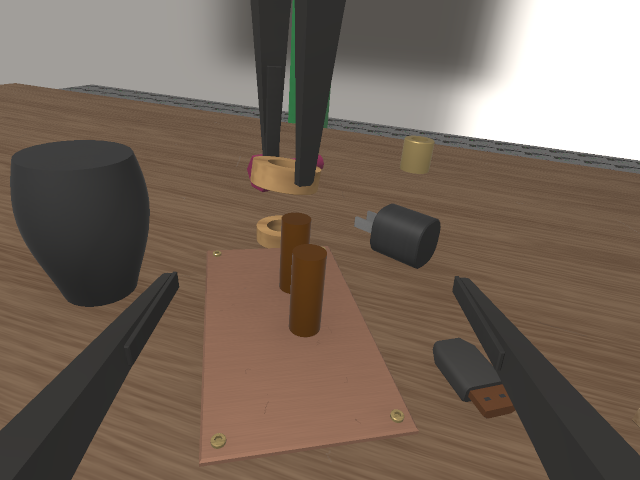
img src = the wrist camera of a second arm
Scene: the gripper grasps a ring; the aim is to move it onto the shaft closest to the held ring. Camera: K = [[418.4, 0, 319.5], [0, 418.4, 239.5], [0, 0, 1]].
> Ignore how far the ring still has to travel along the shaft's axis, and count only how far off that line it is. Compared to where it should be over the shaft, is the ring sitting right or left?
left

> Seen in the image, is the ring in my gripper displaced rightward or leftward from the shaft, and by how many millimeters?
Leftward, 5.9 mm

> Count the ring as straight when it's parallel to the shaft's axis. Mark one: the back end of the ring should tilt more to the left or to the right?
left

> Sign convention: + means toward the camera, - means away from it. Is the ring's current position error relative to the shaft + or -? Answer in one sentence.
The error is +.

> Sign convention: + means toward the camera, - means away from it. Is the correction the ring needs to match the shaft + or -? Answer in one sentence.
The correction is -.

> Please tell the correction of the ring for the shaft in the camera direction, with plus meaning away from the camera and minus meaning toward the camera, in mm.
+3.0 mm

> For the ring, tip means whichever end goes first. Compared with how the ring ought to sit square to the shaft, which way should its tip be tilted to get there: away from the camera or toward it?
Away from the camera

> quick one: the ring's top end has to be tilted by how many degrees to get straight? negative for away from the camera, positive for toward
+7°
